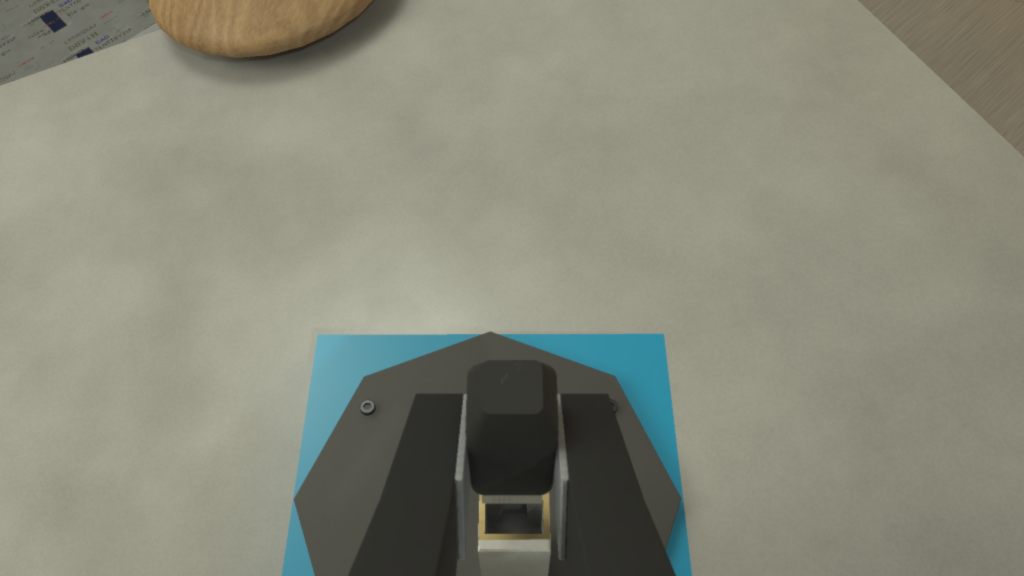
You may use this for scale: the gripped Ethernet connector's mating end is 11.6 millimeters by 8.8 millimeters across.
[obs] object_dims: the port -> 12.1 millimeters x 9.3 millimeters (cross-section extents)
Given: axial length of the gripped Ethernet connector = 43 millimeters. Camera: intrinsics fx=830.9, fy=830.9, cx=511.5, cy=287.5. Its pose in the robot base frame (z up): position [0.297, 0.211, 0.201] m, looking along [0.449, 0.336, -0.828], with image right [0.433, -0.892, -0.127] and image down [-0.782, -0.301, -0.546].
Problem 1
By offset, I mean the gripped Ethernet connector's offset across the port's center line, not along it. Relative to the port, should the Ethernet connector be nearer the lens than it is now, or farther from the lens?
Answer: Nearer

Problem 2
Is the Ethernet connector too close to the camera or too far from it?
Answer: Too far

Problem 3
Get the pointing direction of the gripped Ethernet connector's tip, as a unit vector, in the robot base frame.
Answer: [-0.06, 0.11, -0.99]

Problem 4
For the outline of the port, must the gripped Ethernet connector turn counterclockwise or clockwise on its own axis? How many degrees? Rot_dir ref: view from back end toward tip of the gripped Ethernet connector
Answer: 0 degrees

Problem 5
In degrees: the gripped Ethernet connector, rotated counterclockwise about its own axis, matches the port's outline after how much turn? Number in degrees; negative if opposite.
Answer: 0

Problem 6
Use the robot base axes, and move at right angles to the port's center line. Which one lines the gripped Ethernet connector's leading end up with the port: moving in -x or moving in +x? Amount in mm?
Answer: 1.8 mm -x

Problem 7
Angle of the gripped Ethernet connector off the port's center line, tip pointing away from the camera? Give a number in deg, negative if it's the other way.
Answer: 0

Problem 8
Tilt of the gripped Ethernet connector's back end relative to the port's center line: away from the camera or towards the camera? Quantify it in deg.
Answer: 0 degrees

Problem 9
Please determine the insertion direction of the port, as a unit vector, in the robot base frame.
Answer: [-0.05, 0.11, -0.99]

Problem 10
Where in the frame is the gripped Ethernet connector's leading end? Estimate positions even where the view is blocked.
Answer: [511, 487]

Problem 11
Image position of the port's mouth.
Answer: [514, 516]

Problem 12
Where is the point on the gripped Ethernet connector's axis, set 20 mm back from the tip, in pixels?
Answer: [511, 447]

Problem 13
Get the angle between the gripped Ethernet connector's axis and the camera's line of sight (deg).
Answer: 20

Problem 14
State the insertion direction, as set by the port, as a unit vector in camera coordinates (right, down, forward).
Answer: [0.01, 0.55, 0.83]

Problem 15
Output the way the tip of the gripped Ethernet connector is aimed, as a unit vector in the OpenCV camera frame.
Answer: [0.00, 0.55, 0.83]

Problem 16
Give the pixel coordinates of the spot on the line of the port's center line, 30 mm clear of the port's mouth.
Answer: [513, 461]

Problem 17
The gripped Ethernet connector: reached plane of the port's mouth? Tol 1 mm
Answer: no

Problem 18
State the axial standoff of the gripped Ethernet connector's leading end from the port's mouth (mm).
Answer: 11.1

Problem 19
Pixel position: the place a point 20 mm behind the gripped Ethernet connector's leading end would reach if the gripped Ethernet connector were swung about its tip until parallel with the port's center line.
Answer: [511, 447]

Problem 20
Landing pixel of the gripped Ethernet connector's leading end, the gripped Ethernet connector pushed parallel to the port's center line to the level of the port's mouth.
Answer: [512, 506]

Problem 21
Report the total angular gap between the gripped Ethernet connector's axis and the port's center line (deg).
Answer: 0
